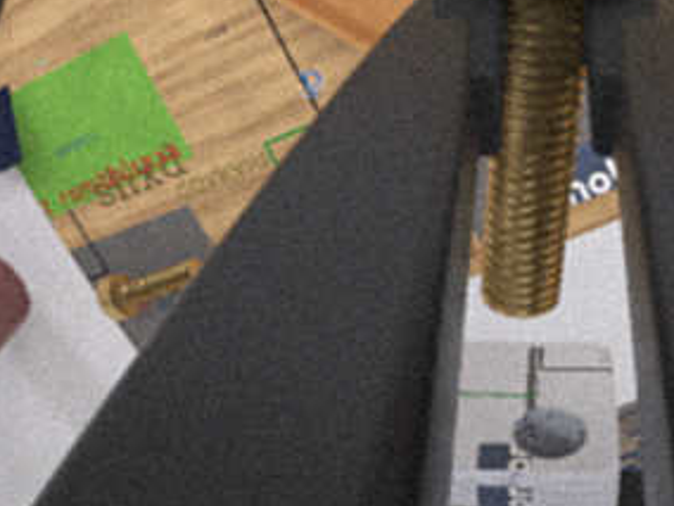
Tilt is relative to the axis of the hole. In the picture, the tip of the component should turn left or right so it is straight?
right

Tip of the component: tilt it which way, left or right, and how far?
4.9° to the right

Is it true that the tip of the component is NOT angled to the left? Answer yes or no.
no

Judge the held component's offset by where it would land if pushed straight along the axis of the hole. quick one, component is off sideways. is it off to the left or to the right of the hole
to the left

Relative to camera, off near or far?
Far
